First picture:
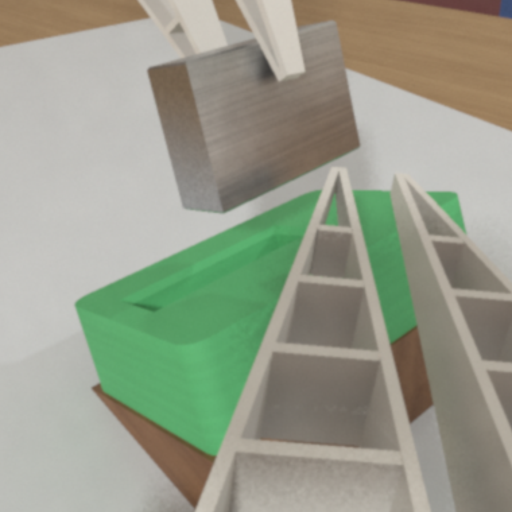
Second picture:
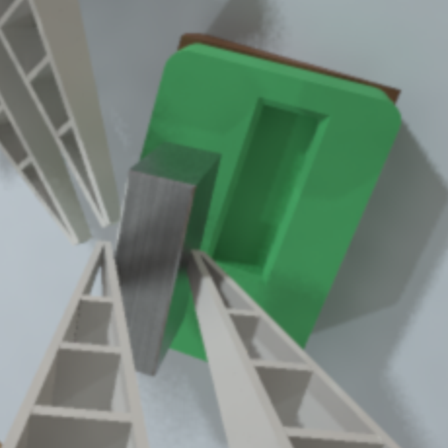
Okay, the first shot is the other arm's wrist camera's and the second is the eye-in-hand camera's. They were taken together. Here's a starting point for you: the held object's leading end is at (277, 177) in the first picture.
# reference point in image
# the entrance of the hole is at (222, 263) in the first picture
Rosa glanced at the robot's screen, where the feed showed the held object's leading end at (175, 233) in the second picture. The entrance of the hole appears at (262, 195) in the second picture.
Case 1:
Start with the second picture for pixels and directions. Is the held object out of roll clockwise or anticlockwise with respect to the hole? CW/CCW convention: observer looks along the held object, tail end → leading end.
anticlockwise
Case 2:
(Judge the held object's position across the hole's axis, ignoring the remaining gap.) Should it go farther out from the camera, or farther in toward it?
Farther in toward the camera, 12 mm.
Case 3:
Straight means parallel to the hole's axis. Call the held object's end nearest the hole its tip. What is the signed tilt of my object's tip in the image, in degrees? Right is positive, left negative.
4°
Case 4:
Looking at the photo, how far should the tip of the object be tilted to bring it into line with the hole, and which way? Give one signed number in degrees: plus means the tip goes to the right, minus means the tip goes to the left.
-4°
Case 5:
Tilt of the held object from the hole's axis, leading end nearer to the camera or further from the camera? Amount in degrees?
0°
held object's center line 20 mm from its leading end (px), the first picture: (260, 101)
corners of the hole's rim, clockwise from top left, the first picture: (128, 298), (273, 227), (307, 230), (157, 307)
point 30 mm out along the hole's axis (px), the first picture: (191, 158)
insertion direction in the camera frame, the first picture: [0.26, 0.95, 0.17]
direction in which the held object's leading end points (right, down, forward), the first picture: [0.22, 0.95, 0.22]
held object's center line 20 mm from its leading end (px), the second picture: (157, 257)
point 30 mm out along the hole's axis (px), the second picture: (256, 229)
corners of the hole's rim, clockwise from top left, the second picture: (263, 105), (321, 120), (261, 278), (210, 262)
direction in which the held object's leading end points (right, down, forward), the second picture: [0.39, -0.31, 0.87]
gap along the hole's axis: 21 mm
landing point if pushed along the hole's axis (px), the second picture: (186, 210)
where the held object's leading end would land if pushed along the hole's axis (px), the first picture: (298, 253)
